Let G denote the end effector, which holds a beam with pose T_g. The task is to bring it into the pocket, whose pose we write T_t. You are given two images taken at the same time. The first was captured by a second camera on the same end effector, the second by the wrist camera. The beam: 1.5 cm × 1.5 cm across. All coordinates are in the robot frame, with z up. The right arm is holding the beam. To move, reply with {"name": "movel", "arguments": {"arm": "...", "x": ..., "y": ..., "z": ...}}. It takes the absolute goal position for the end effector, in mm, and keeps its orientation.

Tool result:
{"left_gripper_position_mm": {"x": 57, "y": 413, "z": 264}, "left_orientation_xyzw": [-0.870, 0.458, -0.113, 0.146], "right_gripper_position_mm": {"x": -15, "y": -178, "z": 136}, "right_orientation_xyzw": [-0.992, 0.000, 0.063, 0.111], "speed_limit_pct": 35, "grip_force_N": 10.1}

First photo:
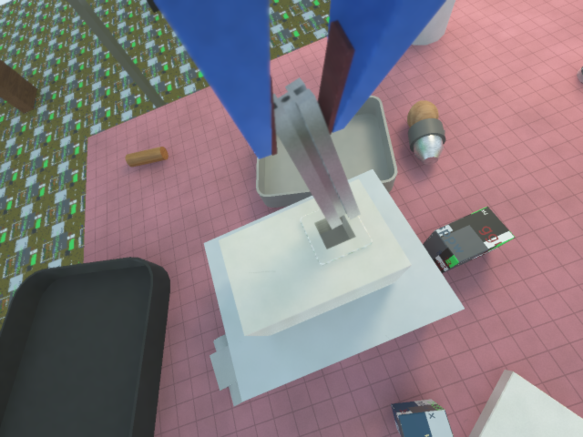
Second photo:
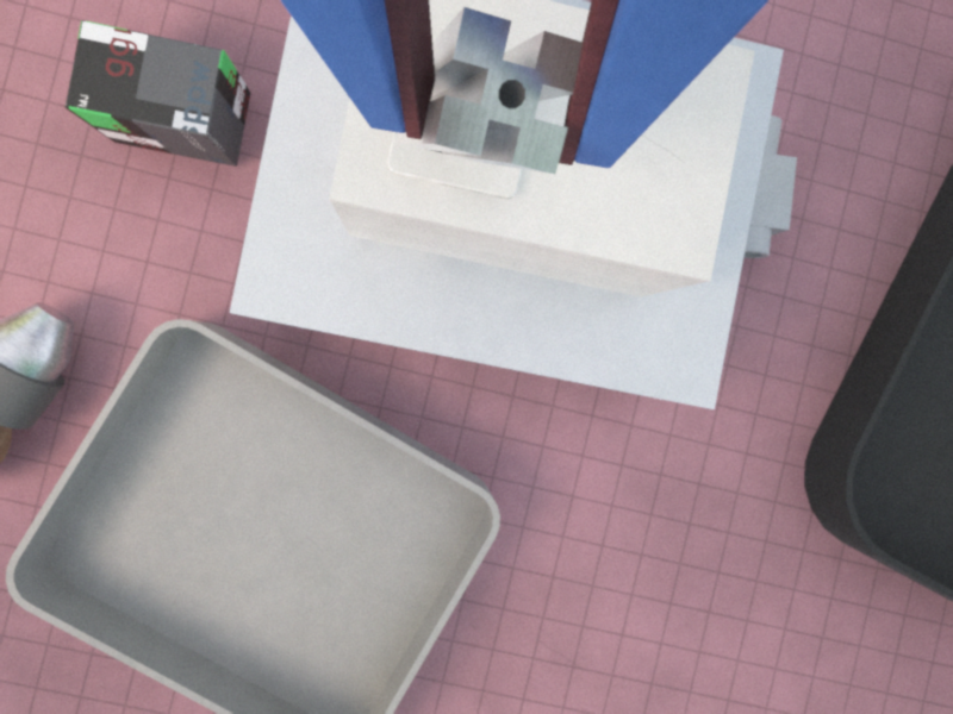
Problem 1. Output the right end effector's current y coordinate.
-178 mm

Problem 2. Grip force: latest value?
10.1 N
